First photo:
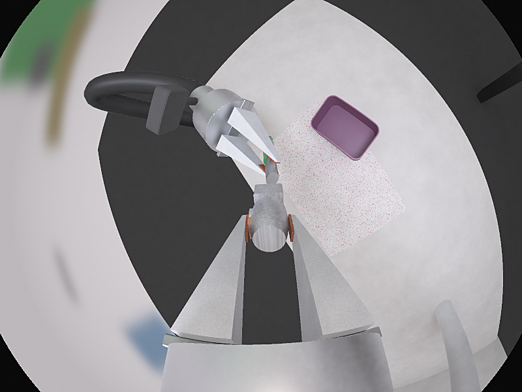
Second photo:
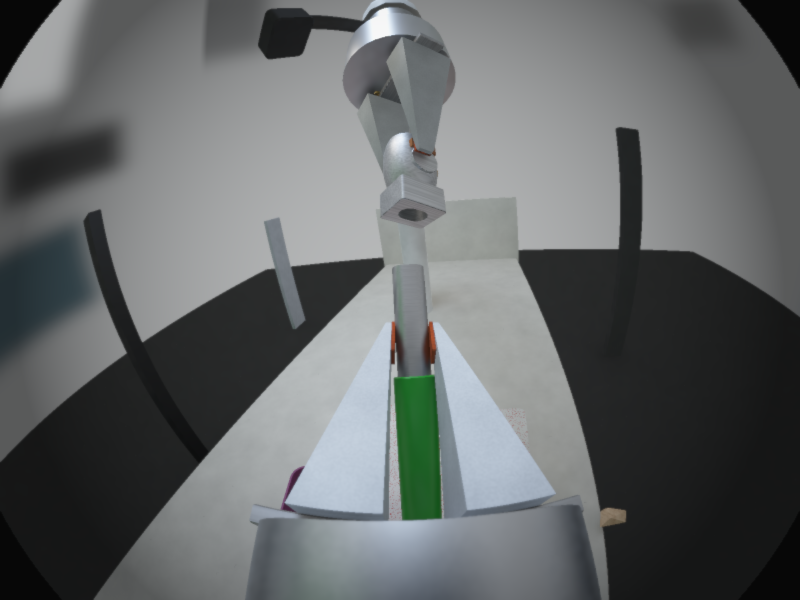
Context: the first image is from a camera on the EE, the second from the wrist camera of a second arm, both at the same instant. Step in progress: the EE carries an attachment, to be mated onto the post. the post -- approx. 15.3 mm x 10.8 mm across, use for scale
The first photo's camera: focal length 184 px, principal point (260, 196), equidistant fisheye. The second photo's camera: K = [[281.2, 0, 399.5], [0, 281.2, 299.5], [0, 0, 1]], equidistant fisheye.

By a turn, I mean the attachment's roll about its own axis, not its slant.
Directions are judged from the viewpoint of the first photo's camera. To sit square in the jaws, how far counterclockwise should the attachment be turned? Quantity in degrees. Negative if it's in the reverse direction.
-4
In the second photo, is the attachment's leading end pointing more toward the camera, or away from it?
toward
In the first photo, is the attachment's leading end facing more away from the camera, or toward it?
away
